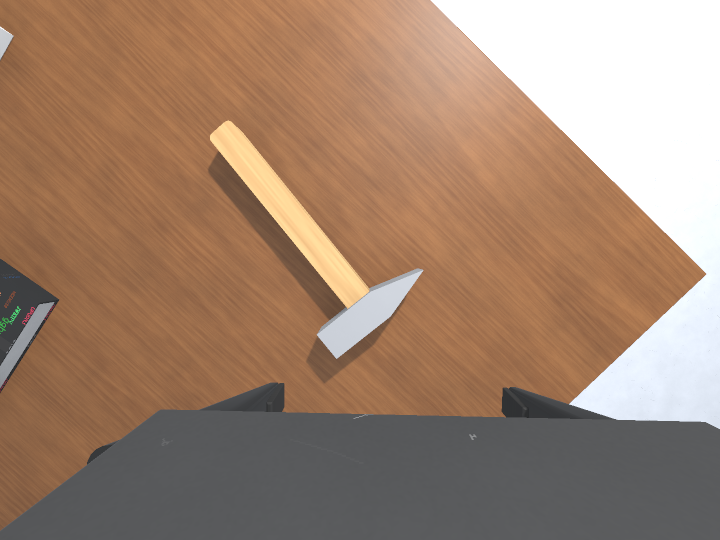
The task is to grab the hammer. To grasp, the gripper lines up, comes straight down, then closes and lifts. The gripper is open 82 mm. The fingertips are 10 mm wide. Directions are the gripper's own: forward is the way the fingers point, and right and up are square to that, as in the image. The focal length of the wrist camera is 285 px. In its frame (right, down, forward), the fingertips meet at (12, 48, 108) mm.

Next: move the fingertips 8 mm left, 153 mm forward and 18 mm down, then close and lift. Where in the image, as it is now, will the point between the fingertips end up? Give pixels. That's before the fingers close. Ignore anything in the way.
(368, 332)

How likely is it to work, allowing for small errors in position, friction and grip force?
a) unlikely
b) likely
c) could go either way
a

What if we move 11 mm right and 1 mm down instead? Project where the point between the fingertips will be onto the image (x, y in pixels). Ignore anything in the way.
(422, 400)

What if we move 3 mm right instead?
(399, 397)

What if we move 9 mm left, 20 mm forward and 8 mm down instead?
(367, 390)

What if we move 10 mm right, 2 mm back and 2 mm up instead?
(419, 394)

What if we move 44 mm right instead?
(509, 399)

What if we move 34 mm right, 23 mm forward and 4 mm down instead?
(462, 382)

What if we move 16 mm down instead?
(391, 436)
